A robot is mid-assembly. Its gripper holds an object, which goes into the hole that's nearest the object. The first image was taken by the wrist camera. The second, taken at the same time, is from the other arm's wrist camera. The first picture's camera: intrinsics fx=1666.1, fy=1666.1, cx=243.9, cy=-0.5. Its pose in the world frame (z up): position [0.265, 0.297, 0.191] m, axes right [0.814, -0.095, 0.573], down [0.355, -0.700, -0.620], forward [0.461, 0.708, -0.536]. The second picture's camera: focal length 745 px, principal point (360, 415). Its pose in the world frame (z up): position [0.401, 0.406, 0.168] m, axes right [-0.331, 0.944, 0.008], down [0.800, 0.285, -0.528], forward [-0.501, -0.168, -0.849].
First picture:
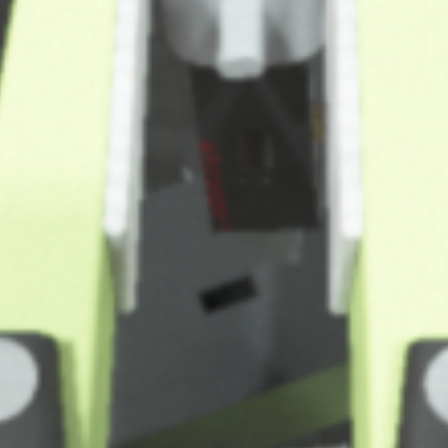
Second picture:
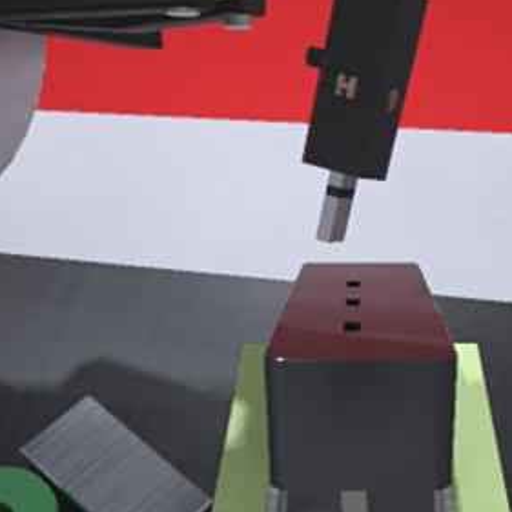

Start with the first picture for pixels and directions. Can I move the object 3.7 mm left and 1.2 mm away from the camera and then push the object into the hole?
Not yet. Tilt the object's back end 5.2° right and 12.4° toward the camera, pivoting on its tip. Turn it 21.4° counterclockwise, as seen from its back end. Then make that move, and slide it straight in.
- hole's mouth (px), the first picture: (229, 293)
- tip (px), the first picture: (271, 255)
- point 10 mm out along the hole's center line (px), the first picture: (229, 246)
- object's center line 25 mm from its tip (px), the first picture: (251, 51)
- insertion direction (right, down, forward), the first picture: [-0.01, 0.55, 0.84]
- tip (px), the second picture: (329, 240)
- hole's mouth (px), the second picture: (351, 326)
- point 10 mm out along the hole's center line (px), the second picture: (351, 247)
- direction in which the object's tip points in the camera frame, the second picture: [-0.23, 0.91, 0.34]
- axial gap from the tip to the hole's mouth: 11.2 mm
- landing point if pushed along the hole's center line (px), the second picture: (331, 332)
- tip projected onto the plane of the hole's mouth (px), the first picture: (268, 307)
